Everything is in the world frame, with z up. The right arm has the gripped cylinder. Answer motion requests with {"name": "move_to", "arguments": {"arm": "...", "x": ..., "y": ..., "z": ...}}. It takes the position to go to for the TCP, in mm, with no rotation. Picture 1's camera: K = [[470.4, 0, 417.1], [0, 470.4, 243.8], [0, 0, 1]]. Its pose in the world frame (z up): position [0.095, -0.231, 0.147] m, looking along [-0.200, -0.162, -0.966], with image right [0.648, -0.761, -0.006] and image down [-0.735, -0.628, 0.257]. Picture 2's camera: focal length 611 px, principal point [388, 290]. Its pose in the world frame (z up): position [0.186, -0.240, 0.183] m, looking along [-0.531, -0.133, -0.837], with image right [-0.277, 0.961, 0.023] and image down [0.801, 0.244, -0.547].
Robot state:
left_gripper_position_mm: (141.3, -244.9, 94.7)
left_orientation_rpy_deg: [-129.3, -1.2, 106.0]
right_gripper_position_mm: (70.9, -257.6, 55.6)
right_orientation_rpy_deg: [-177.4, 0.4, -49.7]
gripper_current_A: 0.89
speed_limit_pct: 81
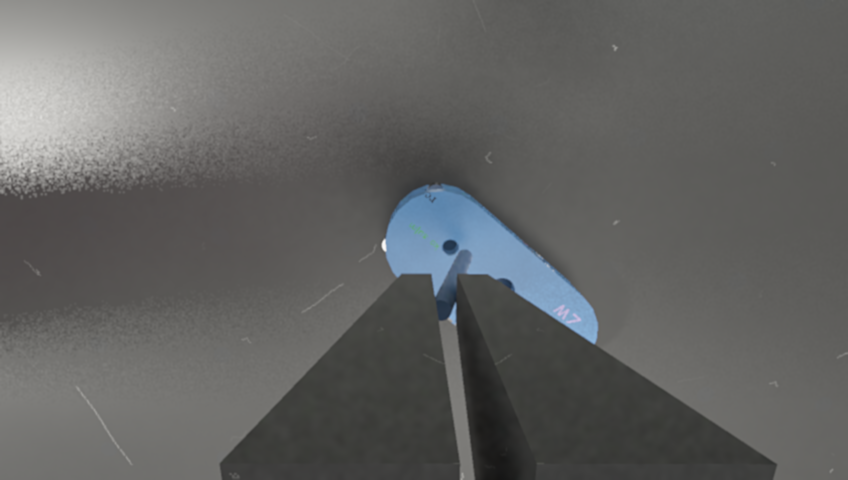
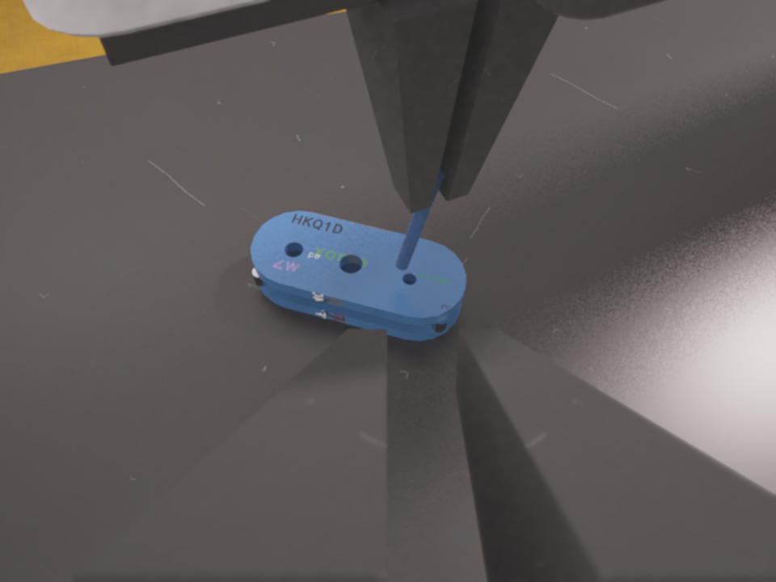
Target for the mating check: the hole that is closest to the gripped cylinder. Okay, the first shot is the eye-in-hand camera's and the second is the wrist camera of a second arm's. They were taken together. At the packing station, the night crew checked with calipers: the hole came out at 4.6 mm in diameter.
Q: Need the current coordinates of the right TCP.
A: (70.9, -257.6, 55.6)
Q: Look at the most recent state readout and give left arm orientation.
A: [-129.3, -1.2, 106.0]
